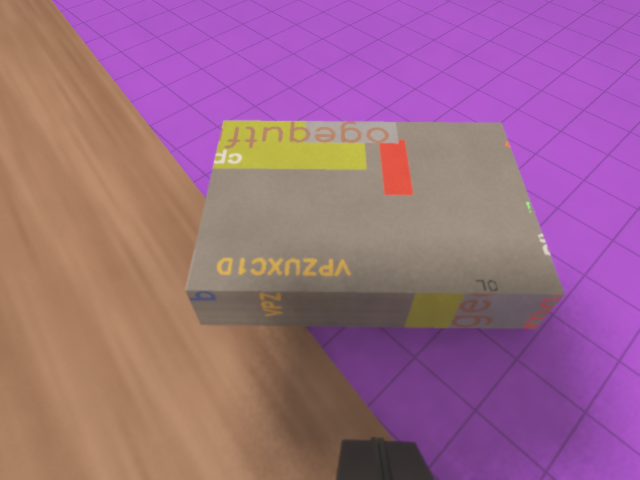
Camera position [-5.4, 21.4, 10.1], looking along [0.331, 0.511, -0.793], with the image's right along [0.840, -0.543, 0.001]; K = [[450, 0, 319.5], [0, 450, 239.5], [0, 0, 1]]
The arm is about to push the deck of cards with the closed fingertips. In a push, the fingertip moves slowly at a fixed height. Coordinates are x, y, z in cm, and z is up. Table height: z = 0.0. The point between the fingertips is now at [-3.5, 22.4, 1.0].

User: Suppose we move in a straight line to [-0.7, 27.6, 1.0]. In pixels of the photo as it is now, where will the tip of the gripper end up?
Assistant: [342, 216]

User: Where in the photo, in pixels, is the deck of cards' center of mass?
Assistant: [364, 214]

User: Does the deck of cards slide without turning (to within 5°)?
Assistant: No.
